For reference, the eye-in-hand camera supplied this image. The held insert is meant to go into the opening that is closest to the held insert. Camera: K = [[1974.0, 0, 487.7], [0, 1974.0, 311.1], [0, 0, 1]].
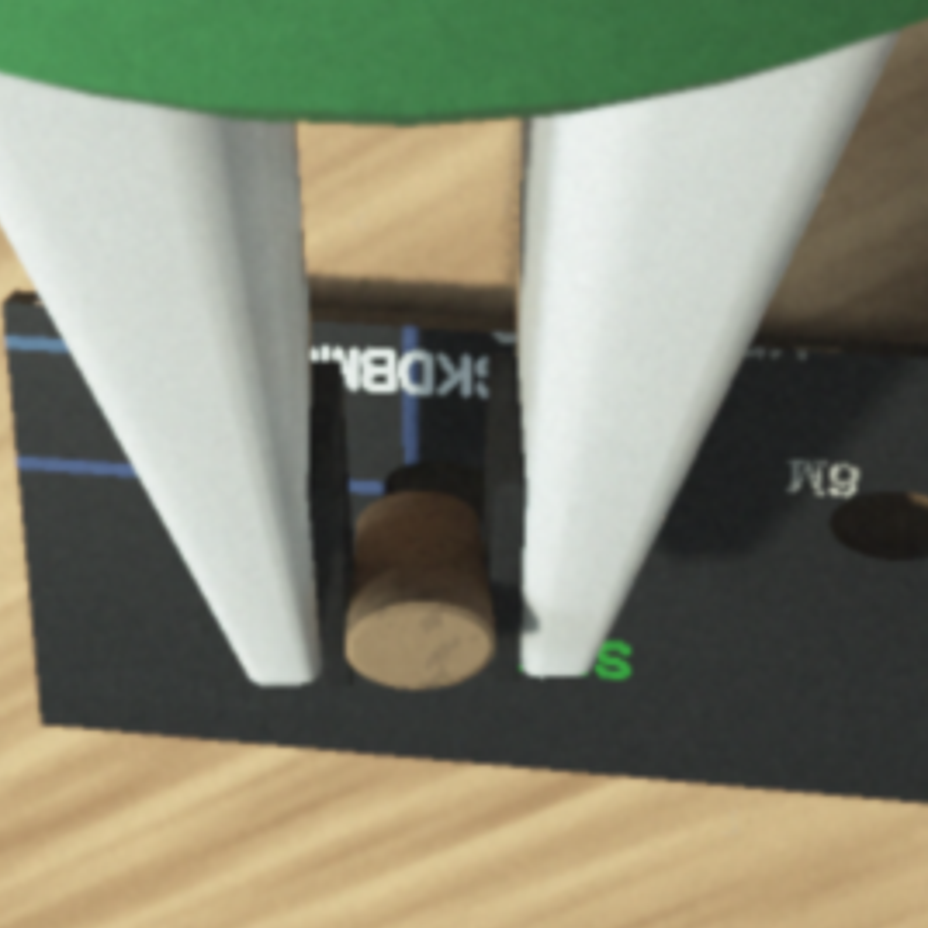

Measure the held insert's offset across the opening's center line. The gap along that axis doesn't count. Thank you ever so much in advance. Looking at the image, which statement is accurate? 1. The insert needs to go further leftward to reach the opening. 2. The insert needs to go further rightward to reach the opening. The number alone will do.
2

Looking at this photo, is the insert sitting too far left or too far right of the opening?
It's sitting too far left.

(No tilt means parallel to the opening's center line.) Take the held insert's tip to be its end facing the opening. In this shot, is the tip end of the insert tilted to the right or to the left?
It's tilted to the left.

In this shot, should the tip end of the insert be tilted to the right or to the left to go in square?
It should be tilted to the right.

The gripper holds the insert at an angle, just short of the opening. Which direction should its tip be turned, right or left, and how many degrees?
Right, 6 degrees

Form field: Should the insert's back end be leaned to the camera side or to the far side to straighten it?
The back end should be leaned 16° to the far side.

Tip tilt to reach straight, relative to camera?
16° toward the camera.

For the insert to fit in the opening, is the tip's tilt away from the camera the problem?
Yes
